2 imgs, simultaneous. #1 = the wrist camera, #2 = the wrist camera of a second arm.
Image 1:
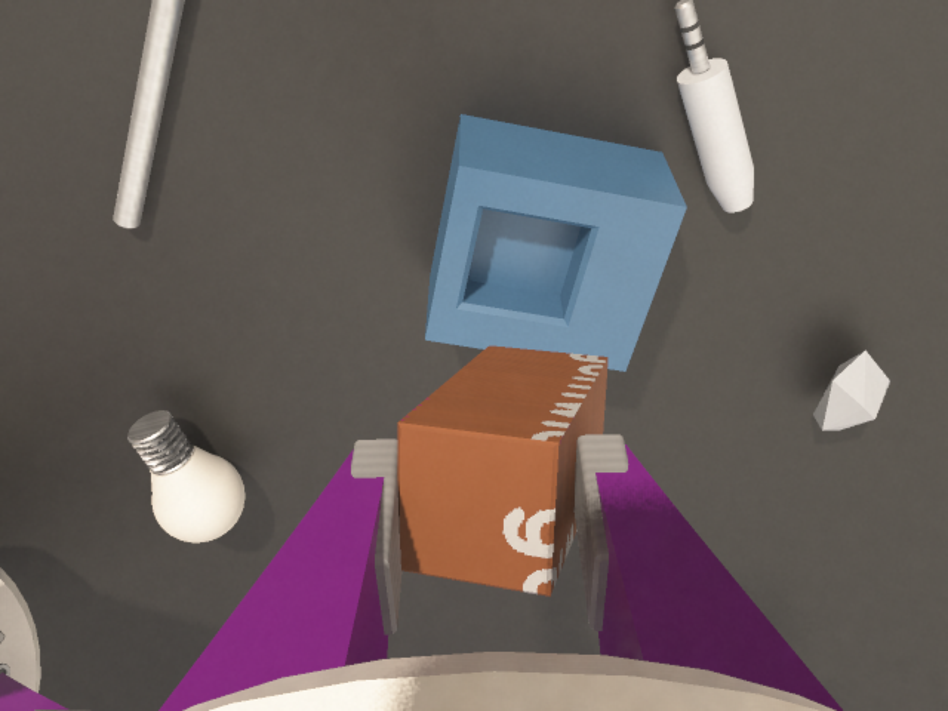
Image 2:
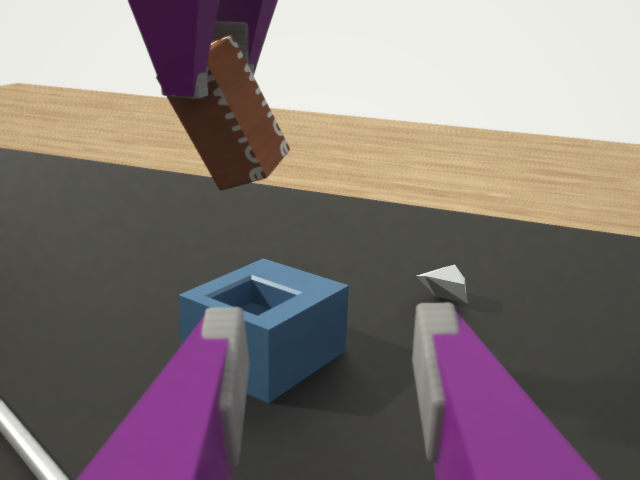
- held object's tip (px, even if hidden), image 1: (545, 407)
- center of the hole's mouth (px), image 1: (525, 269)
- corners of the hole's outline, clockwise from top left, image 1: (483, 211), (592, 231), (564, 322), (462, 305)
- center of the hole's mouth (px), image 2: (254, 294)
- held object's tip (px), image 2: (255, 170)
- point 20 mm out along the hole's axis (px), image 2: (254, 238)
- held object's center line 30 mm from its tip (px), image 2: (210, 86)
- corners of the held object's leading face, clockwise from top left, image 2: (245, 163), (289, 151), (266, 178), (222, 190)
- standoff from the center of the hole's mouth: 43 mm
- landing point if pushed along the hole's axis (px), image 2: (256, 292)
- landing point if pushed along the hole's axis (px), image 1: (530, 269)
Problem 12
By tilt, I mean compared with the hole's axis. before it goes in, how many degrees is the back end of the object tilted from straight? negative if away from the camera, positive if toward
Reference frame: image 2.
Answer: +4°
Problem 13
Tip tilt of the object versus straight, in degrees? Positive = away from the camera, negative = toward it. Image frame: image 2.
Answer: +4°
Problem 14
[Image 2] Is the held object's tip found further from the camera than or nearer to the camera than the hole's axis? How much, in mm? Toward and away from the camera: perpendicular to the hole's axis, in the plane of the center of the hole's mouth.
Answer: further, 1 mm
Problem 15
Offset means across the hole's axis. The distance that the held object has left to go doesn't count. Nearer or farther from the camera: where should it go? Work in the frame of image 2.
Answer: nearer
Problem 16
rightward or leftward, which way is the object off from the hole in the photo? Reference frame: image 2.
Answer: rightward
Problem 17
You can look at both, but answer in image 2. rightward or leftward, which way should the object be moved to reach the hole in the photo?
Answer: leftward
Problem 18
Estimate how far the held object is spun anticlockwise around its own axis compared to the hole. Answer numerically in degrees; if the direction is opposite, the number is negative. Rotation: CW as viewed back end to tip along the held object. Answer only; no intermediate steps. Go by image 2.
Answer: 13
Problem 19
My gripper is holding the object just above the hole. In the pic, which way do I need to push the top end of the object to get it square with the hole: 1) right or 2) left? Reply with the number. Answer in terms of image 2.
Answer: 1
